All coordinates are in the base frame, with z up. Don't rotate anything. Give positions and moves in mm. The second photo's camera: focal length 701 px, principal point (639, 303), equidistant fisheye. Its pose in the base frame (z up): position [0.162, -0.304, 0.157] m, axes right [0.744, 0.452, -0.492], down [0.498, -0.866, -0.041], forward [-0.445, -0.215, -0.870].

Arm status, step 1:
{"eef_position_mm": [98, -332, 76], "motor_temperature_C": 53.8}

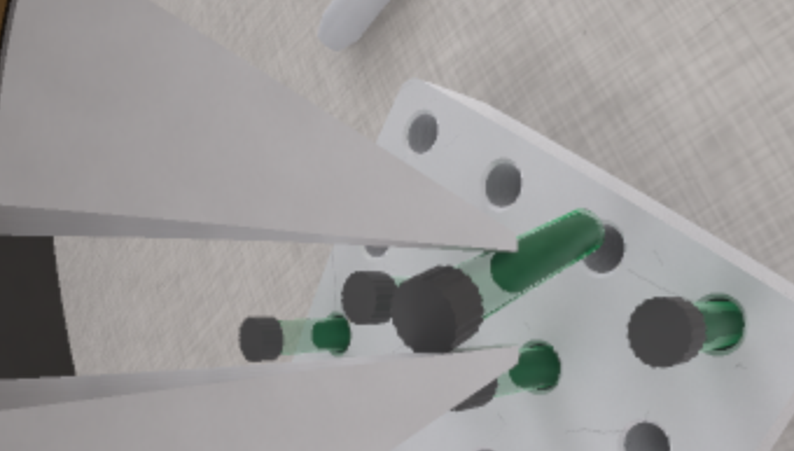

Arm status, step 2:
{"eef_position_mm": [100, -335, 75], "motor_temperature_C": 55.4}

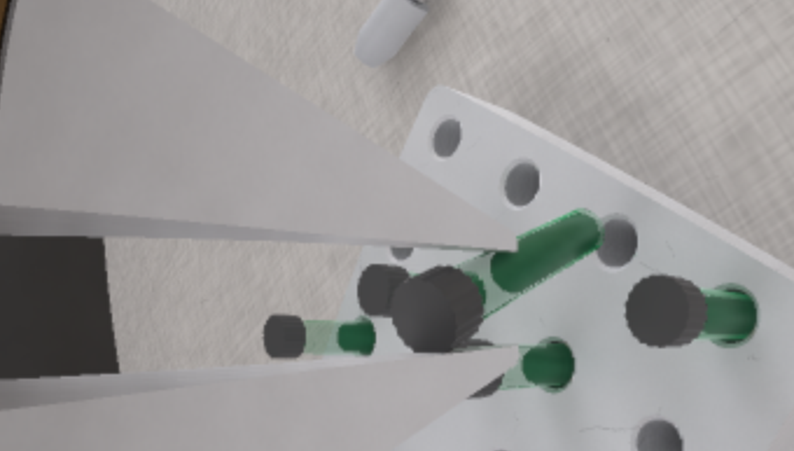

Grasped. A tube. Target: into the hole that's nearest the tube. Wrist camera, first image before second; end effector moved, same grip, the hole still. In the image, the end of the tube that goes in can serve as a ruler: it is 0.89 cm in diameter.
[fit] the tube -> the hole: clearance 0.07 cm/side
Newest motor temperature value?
55.4 C
